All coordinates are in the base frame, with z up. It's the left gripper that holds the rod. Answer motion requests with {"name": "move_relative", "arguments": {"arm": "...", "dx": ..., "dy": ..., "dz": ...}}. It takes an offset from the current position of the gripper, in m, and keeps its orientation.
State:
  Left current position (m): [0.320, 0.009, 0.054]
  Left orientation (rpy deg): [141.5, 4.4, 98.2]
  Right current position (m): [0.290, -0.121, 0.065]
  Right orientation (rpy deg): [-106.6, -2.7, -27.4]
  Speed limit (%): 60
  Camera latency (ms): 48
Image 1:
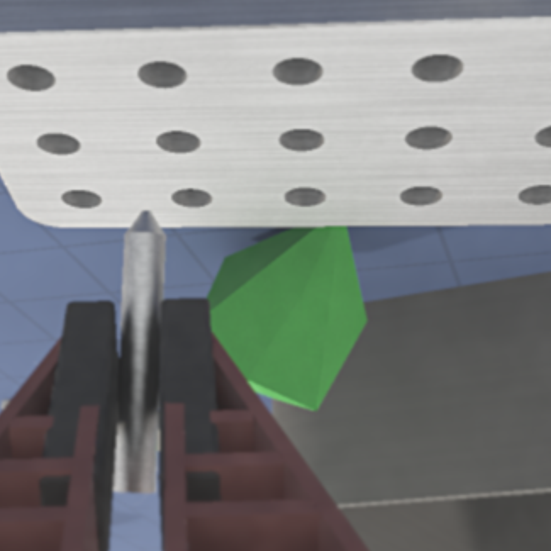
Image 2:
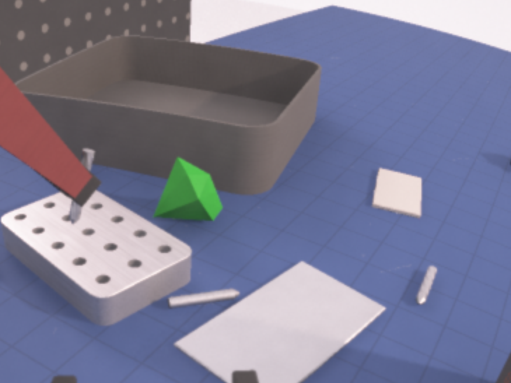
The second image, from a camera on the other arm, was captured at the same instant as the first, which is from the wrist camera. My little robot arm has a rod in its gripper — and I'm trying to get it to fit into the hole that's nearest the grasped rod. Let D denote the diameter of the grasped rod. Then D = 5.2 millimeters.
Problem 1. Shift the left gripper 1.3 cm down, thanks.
{"name": "move_relative", "arguments": {"arm": "left", "dx": 0.000, "dy": 0.000, "dz": -0.013}}
